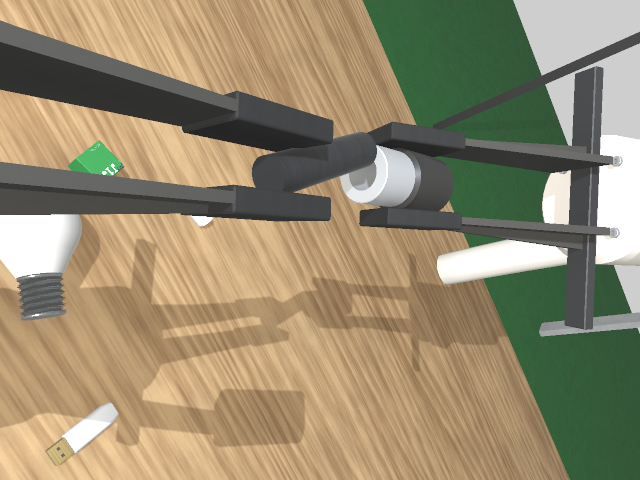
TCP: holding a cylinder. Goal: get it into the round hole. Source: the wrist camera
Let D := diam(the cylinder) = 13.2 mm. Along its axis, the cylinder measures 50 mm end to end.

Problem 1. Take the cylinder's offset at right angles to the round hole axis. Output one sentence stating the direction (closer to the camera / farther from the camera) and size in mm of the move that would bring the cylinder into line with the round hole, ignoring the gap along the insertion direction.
Move it 2 mm farther from the camera.

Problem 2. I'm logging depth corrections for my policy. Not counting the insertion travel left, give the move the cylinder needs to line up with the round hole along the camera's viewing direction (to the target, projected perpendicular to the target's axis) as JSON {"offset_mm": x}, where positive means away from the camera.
{"offset_mm": 2}

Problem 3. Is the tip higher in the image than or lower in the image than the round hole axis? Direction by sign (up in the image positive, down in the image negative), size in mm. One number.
8

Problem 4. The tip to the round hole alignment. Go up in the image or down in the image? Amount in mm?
Down, 8 mm

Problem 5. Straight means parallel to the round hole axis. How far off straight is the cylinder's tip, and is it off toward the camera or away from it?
8°, away from the camera

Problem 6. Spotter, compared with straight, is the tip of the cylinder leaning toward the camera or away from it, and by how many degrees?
Away from the camera, 8°

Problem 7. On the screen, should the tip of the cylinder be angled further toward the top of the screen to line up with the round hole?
No
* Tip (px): (361, 149)
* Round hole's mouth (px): (362, 173)
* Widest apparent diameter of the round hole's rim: 35 px
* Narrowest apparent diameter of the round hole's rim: 27 px
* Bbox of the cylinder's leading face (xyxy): [347, 131, 377, 167]
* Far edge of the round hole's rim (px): (349, 170)
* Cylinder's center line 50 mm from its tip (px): (267, 177)
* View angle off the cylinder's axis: 35°
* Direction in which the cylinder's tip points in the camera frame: [0.62, -0.30, 0.73]
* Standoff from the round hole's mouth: 6 mm
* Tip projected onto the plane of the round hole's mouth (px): (371, 152)
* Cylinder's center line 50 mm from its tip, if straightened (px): (256, 122)
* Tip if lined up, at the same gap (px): (353, 171)
